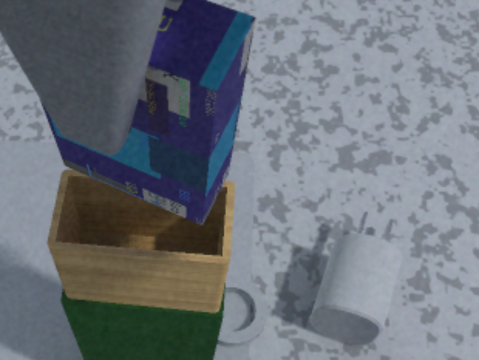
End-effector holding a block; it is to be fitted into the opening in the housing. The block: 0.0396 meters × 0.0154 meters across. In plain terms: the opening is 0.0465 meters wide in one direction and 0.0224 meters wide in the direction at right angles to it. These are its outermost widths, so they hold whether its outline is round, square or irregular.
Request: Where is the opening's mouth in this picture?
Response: [142, 214]
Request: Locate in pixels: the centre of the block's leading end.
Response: [145, 170]
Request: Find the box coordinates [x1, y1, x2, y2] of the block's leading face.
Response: [67, 121, 226, 223]
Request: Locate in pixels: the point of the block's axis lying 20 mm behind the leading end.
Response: [140, 130]
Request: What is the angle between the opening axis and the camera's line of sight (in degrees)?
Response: 31
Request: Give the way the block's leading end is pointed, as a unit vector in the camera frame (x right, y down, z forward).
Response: [0.10, 0.29, 0.95]
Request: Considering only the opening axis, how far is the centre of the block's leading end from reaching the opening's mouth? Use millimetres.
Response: 17.7 mm
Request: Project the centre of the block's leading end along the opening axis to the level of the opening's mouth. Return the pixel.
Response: [147, 206]
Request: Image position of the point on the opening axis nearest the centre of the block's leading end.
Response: [139, 178]
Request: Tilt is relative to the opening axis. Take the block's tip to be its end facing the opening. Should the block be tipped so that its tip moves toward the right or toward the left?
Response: Its tip should move toward the left.
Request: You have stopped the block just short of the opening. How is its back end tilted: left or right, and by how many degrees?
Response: Left, 2°
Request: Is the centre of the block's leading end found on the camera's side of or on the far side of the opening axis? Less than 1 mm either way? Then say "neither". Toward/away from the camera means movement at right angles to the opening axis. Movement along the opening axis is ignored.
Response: far side
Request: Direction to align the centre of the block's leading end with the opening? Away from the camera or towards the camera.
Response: towards
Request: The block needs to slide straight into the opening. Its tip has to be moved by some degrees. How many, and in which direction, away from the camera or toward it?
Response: 8 degrees, toward the camera.
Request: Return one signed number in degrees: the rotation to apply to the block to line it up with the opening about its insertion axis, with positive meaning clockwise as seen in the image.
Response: -20
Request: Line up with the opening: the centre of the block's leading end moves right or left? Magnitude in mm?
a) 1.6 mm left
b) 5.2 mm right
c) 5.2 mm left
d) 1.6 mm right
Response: a
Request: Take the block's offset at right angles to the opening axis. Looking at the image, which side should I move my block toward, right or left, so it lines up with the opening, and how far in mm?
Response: Left, 1.6 mm
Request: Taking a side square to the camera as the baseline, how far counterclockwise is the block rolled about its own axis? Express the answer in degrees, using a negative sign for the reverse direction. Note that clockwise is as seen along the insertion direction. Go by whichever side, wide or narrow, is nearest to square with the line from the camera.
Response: -32
